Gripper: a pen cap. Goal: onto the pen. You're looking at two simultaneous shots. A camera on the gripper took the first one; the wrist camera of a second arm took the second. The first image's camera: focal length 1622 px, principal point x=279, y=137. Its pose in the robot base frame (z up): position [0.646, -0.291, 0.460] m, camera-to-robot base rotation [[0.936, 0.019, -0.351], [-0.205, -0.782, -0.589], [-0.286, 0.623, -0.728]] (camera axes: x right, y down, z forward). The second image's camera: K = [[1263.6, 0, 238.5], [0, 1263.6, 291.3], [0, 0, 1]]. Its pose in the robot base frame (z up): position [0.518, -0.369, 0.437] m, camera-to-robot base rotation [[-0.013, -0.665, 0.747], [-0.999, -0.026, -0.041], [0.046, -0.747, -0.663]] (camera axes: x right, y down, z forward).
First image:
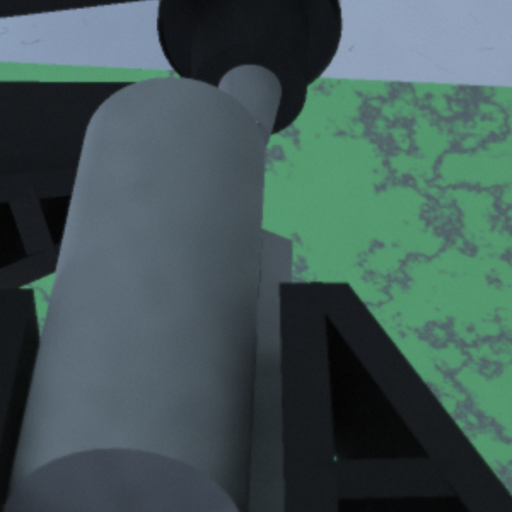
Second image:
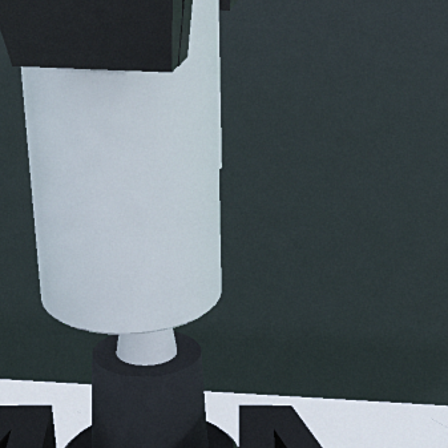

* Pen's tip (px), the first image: x=249, y=137
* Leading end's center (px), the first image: x=175, y=152
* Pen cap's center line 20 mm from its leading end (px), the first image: x=152, y=318
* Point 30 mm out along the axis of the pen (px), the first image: x=250, y=402
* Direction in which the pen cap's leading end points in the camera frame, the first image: [0.02, -0.56, 0.83]
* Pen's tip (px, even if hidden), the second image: x=144, y=281
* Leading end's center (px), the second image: x=131, y=295
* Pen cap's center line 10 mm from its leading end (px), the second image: x=125, y=177
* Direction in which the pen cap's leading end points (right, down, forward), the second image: [0.01, 0.90, 0.43]
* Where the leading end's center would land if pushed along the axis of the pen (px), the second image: x=132, y=309
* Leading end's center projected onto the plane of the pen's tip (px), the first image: x=175, y=142
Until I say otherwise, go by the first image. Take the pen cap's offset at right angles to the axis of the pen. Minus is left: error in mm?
-6 mm
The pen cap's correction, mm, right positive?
6 mm
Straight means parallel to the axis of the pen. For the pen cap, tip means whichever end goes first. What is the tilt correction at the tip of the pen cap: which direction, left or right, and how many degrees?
Left, 2°
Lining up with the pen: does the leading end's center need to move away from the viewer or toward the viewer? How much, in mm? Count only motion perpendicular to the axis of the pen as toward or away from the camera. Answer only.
Toward, 1 mm
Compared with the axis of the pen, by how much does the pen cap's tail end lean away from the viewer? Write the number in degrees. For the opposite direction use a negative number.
0
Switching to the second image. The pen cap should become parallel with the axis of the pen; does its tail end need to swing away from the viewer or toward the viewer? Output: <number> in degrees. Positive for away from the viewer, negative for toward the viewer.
2
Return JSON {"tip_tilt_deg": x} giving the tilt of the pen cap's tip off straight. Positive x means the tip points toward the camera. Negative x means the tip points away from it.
{"tip_tilt_deg": -2}
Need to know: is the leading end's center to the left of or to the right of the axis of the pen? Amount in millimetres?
Left, 1 mm
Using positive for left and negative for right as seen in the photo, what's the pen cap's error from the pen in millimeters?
+1 mm
